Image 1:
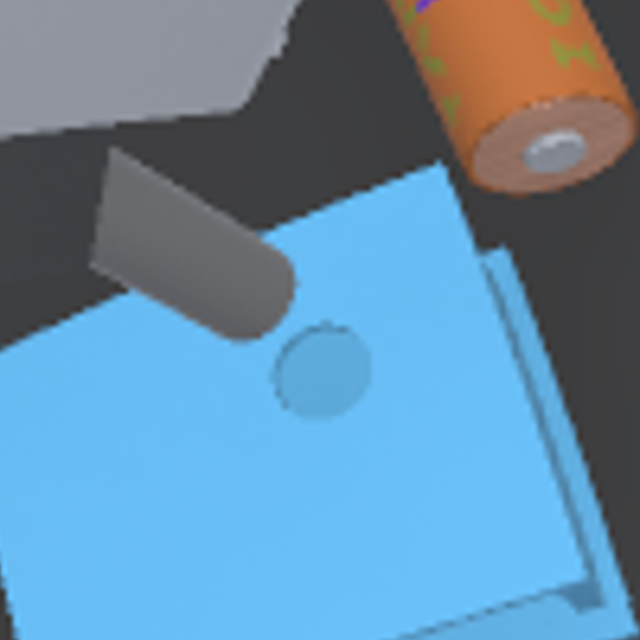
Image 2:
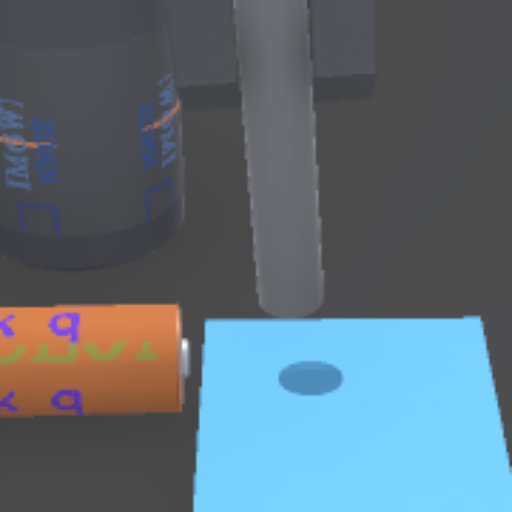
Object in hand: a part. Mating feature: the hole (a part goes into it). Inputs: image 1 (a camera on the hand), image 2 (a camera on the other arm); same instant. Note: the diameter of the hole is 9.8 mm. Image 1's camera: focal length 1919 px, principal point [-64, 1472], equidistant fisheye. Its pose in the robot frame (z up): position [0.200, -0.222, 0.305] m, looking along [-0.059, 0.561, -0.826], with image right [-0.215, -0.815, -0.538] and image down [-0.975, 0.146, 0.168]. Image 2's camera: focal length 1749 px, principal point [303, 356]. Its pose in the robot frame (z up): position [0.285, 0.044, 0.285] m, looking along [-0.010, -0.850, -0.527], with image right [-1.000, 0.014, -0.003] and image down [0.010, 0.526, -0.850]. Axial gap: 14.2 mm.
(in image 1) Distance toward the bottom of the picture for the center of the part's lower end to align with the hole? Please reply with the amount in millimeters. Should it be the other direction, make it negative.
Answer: +2.7

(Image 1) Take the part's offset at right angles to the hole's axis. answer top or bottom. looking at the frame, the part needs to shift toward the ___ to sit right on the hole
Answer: bottom

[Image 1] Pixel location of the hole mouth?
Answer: [321, 371]

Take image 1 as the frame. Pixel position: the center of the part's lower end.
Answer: [248, 292]

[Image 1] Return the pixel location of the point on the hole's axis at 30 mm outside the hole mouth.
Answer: [180, 251]

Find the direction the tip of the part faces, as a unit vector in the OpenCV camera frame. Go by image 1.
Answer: [0.67, -0.14, 0.73]

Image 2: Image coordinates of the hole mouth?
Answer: [310, 378]

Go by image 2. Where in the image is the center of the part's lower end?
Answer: [291, 297]

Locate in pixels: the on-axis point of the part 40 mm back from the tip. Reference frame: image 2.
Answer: [274, 62]

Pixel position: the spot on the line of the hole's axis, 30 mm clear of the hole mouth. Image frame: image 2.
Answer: [310, 200]

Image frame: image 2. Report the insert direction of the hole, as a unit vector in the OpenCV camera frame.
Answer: [0.00, 0.85, 0.53]

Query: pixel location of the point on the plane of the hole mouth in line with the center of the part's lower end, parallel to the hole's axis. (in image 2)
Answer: [291, 379]

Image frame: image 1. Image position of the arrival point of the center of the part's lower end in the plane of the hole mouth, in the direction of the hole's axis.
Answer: [310, 347]

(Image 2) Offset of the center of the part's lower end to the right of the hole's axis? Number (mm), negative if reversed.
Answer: -2.9

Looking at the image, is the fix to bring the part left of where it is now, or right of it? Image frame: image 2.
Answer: The fix is to bring it right.
